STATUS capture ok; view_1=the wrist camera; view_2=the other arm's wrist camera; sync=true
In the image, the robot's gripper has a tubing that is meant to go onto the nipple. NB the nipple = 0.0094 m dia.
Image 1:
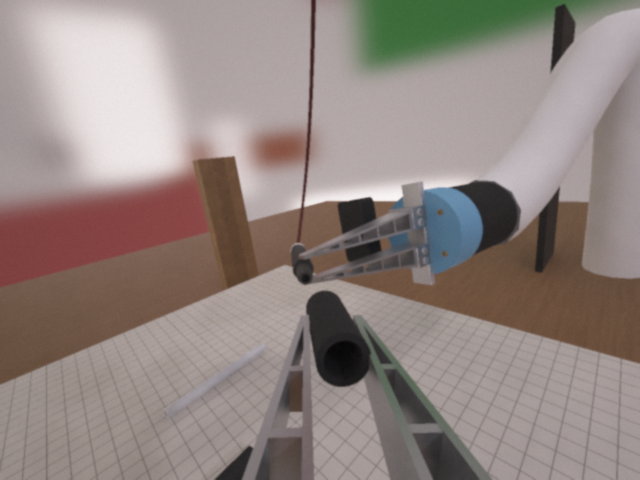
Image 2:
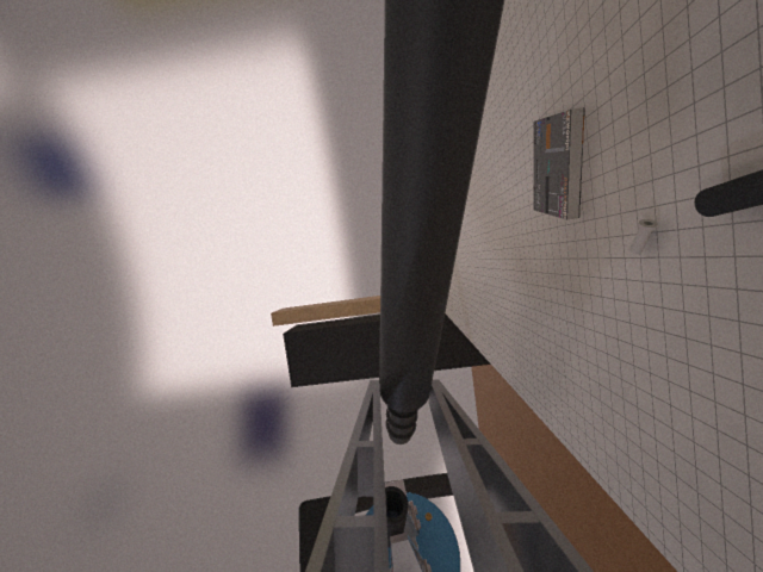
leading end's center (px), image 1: [324, 308]
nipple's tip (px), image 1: [305, 278]
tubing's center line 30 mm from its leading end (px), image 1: [339, 347]
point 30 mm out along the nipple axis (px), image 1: [309, 294]
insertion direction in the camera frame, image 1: [-0.11, -0.10, 0.99]
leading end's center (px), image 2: [392, 504]
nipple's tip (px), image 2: [400, 433]
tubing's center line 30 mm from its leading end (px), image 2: [389, 526]
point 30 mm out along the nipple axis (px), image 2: [396, 471]
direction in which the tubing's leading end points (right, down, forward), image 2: [0.01, -0.76, -0.65]
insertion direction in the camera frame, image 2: [0.01, -0.76, -0.65]
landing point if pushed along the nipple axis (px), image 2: [397, 444]
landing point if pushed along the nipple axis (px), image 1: [311, 275]

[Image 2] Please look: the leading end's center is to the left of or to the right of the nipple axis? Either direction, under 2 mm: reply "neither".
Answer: neither

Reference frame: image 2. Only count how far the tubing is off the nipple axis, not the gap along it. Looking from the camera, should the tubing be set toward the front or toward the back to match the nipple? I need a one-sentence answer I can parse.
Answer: It should be set toward the back.

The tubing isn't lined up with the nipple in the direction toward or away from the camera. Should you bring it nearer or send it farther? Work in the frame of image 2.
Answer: Farther

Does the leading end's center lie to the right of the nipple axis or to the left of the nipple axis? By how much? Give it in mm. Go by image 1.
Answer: right, 3 mm

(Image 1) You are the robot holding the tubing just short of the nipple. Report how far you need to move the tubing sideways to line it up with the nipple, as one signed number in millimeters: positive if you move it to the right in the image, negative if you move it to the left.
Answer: -3 mm

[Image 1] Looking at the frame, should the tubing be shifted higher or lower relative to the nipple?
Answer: Lower

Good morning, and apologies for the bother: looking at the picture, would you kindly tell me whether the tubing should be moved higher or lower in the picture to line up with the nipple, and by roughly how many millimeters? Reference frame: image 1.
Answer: Lower, by 2 mm
